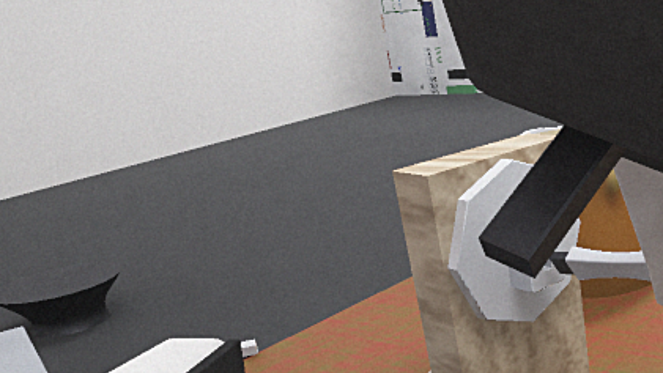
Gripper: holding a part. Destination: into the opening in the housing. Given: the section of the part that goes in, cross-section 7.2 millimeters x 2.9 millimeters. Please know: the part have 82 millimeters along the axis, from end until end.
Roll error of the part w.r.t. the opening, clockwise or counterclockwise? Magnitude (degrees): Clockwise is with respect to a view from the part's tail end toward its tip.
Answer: 31° counterclockwise

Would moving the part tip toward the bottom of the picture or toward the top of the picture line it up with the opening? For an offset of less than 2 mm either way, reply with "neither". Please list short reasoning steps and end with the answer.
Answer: Tip at (556, 262), opening at (546, 257)
Gap along the axis ≈ 3.3 mm
Pushed straight in, it lands at (548, 261)
Its miss has a component of 3.3 px toward the bottom of the picture
Scale that way ≈ 3.23 px/mm
Offset = 3.3 / 3.23 = 1.0 mm
Final answer: neither

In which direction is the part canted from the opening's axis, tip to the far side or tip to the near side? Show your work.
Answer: If it were straight, the part would be seen about 46° from end-on
It's seen about 51° from end-on
Its tail end leans 51 - 46 = 5° to the far side, so its tip points to the near side
Final answer: near side

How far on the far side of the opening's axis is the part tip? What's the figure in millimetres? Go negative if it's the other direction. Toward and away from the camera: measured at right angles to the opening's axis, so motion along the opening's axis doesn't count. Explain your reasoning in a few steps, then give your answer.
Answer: Tip at (556, 262), opening at (546, 257)
Gap along the axis ≈ 3.3 mm
Pushed straight in, it lands at (548, 261)
Its miss has a component of 2.8 px to the far side
Scale that way ≈ 2.25 px/mm
Offset = 2.8 / 2.25 = 1.2 mm
Final answer: +1.2

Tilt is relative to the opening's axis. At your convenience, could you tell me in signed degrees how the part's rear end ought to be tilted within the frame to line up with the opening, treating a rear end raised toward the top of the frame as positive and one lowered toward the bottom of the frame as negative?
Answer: -8°

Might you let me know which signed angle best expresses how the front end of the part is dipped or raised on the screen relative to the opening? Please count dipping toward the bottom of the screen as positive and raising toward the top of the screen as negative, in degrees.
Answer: +8°
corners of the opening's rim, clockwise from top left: (541, 247), (549, 244), (551, 267), (544, 270)
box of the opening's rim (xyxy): [541, 244, 551, 270]
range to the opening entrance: 26.0 cm
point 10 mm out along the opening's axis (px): (569, 262)
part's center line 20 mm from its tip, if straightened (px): (604, 273)
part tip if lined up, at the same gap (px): (554, 259)
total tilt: 9°
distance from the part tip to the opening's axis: 1.6 mm
